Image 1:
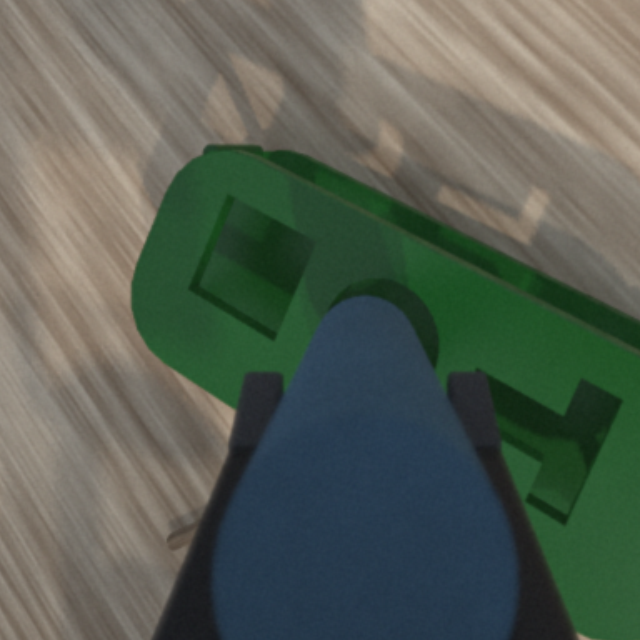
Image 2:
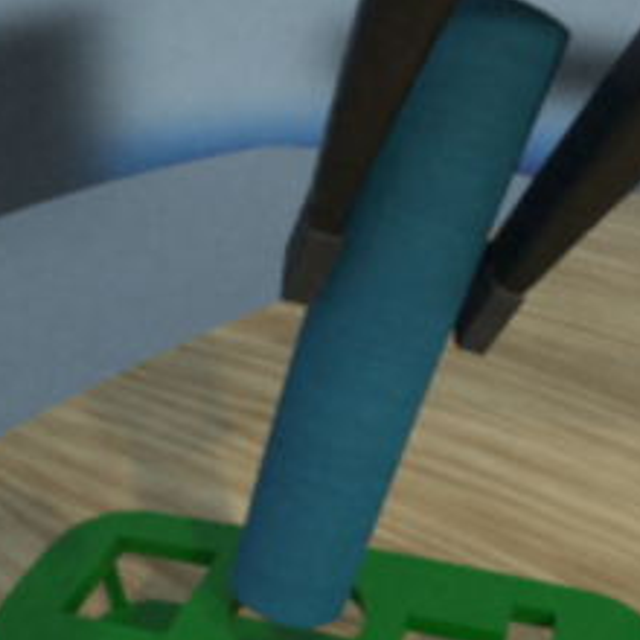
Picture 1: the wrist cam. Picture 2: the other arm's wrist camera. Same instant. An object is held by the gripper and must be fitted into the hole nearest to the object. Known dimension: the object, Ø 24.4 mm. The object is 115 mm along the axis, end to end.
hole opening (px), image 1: (379, 340)
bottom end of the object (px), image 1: (365, 350)
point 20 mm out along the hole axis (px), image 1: (350, 362)
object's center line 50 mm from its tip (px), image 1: (365, 397)
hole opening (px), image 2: (295, 611)
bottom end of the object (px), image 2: (288, 590)
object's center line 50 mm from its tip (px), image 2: (364, 360)
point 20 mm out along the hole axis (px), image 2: (289, 536)
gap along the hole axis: 7 mm
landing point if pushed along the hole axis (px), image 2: (290, 614)
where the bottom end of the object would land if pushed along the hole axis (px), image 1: (374, 342)
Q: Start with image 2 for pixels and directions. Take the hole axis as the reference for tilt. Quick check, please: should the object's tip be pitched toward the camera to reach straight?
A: No
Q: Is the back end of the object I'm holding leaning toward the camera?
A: No.
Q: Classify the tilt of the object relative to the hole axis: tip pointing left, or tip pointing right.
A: left
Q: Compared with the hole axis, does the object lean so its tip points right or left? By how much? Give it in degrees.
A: left, 19°
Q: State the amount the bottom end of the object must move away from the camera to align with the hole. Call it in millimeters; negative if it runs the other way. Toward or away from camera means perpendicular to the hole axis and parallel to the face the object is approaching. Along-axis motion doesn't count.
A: 1
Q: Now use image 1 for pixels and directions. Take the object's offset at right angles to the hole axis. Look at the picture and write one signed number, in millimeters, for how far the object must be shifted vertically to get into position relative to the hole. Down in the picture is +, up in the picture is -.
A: -1 mm
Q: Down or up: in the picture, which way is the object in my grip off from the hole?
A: down
